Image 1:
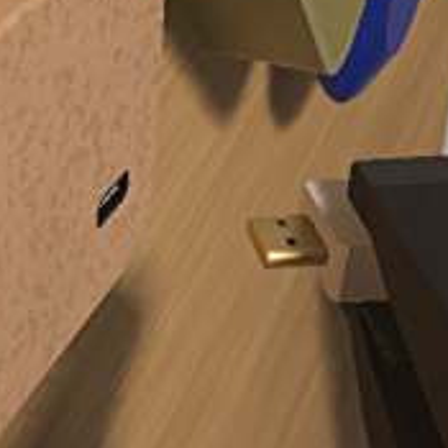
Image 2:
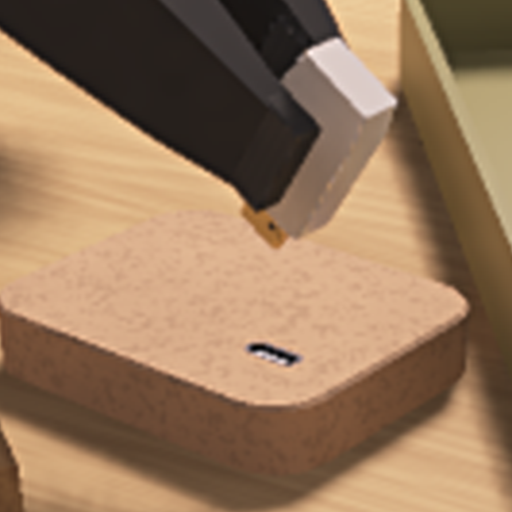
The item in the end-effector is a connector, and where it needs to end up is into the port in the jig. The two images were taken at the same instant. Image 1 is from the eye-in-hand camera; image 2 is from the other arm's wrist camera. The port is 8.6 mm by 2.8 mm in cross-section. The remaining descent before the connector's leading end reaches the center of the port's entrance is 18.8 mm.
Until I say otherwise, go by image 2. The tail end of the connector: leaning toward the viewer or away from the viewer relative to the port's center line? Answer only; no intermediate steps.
toward
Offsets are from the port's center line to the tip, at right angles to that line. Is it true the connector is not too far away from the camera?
No
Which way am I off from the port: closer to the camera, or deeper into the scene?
Deeper into the scene.
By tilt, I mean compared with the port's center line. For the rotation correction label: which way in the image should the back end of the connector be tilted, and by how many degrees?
Left, 24°
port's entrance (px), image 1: (112, 198)
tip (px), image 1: (256, 242)
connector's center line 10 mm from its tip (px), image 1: (343, 238)
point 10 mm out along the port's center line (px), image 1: (190, 219)
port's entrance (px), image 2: (273, 353)
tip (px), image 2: (260, 229)
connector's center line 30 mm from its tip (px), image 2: (346, 86)
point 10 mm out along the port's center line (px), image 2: (271, 292)
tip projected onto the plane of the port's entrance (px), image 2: (265, 346)
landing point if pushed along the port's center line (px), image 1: (104, 201)
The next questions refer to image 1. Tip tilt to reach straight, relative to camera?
30° away from the camera.
